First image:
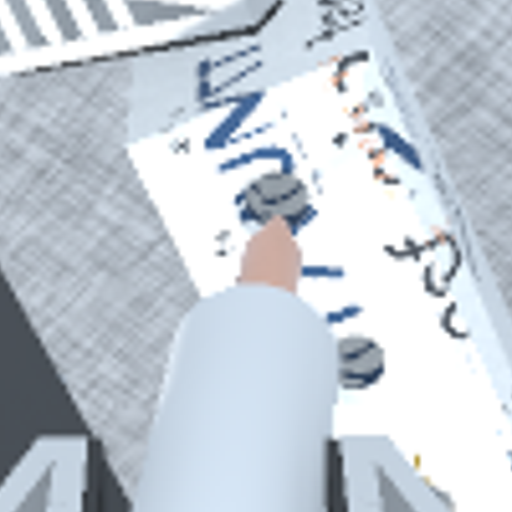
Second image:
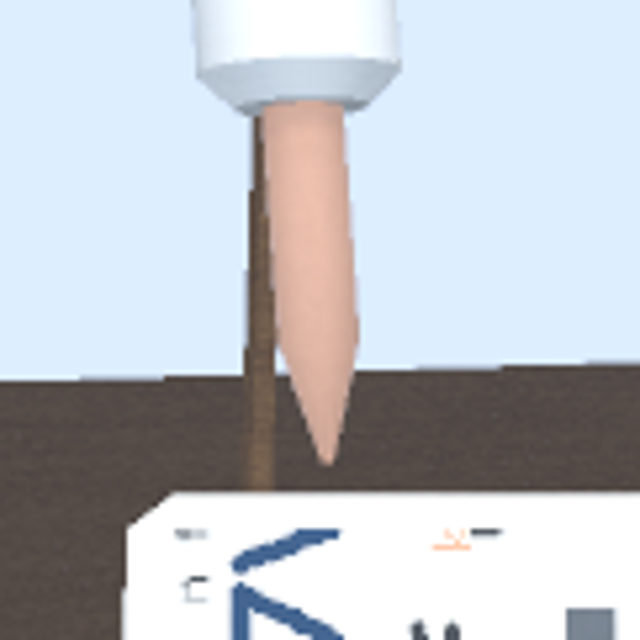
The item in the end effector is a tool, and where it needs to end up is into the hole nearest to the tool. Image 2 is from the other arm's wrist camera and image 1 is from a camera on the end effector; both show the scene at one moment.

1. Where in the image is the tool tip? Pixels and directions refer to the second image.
[327, 462]
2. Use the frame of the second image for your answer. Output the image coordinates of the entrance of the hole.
[327, 499]
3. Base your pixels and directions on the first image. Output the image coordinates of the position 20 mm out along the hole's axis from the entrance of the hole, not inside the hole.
[287, 331]
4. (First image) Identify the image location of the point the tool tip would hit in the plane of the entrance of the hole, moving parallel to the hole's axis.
[277, 205]
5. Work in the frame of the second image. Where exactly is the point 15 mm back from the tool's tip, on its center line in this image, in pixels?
[309, 207]
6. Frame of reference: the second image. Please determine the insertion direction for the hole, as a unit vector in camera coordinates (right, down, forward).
[0.00, 1.00, -0.07]
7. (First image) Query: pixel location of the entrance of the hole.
[278, 205]
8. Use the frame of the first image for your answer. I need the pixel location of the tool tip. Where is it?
[278, 218]
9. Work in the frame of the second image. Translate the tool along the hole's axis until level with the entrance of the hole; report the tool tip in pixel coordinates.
[327, 499]
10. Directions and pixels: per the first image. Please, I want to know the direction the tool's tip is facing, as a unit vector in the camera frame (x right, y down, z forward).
[0.11, -0.40, 0.91]
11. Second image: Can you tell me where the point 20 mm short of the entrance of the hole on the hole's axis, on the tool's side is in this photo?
[331, 163]
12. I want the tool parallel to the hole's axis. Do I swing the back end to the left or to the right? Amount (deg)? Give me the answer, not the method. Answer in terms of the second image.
5 degrees right
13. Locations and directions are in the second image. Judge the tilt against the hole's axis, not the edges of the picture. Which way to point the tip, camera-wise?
Toward the camera.
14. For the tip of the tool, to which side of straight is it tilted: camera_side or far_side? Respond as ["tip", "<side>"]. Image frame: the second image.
["tip", "far_side"]
